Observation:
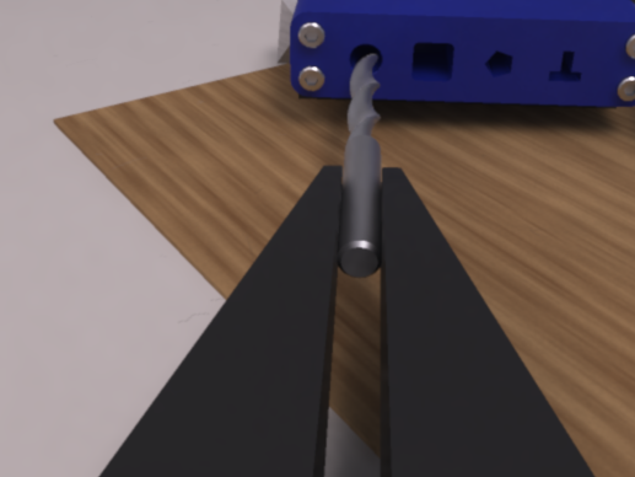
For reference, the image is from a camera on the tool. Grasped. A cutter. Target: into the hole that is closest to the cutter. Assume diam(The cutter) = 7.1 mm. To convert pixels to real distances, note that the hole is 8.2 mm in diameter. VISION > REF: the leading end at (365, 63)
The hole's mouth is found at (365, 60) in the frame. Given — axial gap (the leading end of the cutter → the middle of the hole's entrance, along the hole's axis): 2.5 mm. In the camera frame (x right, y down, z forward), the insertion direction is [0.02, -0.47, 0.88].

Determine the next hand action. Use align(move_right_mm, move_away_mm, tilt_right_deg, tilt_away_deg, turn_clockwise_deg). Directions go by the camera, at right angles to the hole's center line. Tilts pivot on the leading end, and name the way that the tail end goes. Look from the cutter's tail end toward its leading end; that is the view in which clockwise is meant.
align(0.0, 0.0, 0, 0, 0)
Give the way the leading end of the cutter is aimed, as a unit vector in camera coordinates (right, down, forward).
[0.02, -0.47, 0.88]
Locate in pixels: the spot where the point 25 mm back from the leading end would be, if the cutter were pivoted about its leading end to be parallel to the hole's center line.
(364, 104)
